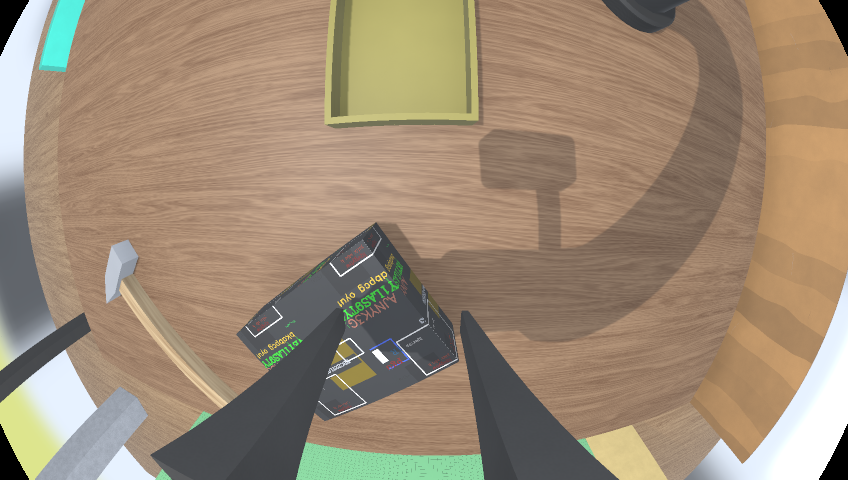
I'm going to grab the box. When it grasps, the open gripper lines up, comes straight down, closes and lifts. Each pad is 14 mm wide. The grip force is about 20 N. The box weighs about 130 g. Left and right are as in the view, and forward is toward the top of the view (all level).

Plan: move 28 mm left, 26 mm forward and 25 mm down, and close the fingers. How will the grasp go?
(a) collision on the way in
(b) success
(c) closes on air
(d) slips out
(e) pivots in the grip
d
